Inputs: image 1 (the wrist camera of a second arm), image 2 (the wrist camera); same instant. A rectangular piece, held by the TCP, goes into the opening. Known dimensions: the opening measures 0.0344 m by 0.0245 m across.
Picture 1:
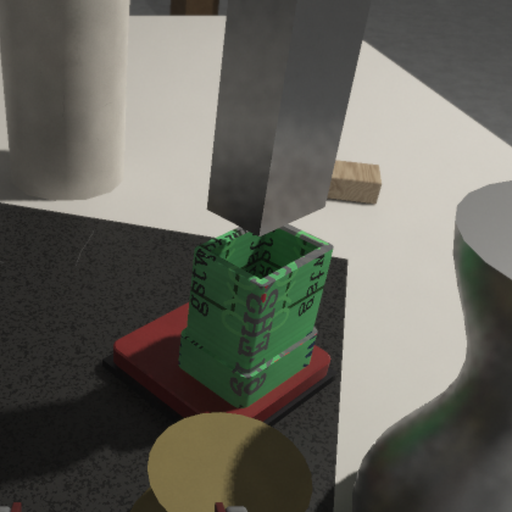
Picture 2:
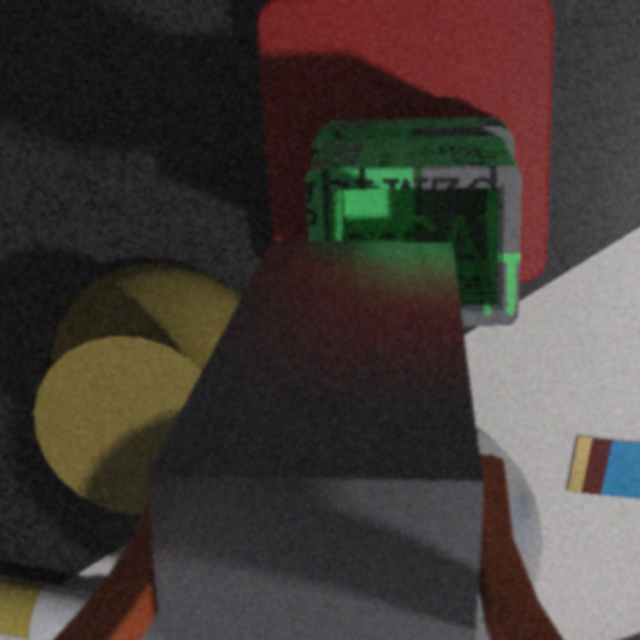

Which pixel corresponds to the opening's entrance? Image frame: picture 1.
[264, 246]
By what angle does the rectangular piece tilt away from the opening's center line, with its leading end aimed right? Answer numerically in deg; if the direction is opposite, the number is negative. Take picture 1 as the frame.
0.4
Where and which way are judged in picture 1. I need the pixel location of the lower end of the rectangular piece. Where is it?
[266, 208]
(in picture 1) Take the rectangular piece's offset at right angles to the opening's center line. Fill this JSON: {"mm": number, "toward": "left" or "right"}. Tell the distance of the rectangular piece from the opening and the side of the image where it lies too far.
{"mm": 1.8, "toward": "left"}
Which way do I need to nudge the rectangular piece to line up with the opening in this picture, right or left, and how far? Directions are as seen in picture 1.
Right, 1.8 mm
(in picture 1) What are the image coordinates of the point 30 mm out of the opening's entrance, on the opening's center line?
[278, 171]
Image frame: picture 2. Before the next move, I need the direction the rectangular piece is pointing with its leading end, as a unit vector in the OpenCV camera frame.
[0.01, -0.42, 0.91]
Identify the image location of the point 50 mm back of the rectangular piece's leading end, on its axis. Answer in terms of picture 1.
[291, 53]
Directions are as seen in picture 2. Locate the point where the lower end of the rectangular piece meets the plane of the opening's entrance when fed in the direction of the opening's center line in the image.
[366, 273]
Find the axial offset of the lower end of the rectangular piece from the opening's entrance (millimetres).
21.0 mm
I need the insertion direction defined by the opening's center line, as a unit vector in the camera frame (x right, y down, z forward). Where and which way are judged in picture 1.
[-0.01, 0.79, 0.62]
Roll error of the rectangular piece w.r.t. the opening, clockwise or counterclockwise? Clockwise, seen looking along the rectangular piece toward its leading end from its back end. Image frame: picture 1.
Clockwise
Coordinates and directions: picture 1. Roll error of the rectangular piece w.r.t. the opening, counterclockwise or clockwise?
Clockwise
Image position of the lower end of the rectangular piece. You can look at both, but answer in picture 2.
[362, 302]
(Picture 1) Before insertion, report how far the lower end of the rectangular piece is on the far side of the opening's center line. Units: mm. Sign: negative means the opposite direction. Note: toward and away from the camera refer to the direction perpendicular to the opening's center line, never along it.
-10.9
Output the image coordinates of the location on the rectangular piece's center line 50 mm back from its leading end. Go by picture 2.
[346, 398]
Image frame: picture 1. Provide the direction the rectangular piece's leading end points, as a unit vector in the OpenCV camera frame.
[-0.01, 0.79, 0.61]
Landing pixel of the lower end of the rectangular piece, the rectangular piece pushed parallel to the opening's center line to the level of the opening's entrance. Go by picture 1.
[257, 261]
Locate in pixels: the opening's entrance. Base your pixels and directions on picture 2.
[414, 250]
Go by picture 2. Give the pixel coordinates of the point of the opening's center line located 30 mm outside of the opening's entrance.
[414, 291]
